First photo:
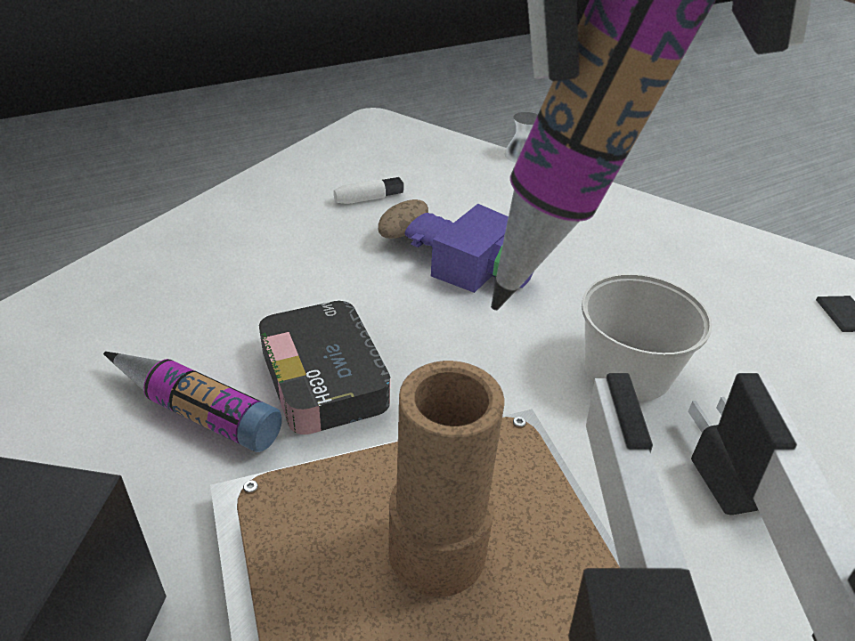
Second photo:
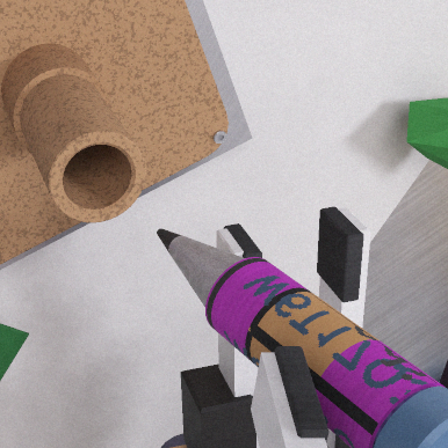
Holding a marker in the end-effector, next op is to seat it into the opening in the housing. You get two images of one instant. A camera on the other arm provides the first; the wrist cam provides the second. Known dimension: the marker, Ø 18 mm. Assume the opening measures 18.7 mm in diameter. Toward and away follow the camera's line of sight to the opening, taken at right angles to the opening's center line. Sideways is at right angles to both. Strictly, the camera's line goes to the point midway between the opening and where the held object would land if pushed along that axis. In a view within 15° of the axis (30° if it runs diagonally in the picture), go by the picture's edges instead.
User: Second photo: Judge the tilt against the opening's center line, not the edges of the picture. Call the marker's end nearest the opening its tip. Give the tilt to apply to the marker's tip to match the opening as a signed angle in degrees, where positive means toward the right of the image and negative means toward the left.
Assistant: +14°
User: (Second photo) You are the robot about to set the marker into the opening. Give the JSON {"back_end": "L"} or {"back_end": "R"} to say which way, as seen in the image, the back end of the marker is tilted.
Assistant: {"back_end": "R"}
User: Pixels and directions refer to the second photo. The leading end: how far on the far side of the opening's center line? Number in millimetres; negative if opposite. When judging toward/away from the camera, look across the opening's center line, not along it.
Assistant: 4
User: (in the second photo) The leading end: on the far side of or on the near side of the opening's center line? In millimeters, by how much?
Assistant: far side, 4 mm
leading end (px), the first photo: (494, 307)
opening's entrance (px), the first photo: (451, 395)
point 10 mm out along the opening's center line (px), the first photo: (454, 366)
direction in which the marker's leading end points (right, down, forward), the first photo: [-0.31, 0.71, 0.63]
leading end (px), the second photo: (160, 231)
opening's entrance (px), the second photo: (98, 179)
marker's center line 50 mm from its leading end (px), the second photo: (302, 343)
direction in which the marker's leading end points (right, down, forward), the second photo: [-0.47, -0.48, 0.74]
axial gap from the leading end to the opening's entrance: 30 mm
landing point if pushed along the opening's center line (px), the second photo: (126, 178)
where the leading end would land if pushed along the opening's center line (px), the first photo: (482, 400)
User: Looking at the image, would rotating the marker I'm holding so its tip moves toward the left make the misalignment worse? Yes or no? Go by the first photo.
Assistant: Yes
